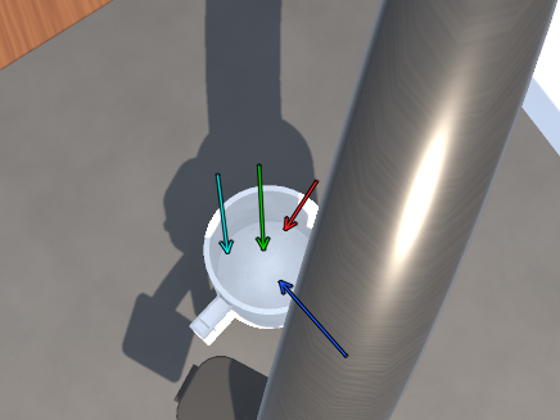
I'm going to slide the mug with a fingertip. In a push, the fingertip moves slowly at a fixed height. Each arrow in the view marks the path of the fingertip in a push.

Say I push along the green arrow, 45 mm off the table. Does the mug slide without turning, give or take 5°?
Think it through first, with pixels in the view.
The push goes from (259, 165) to (263, 248).
In the view, it goes mostly down.
The center of mass is at (263, 269).
The push's line passes through the center of mass.
Pushing down, through the center of mass, slides it with almost no turn.
Answer: Yes.
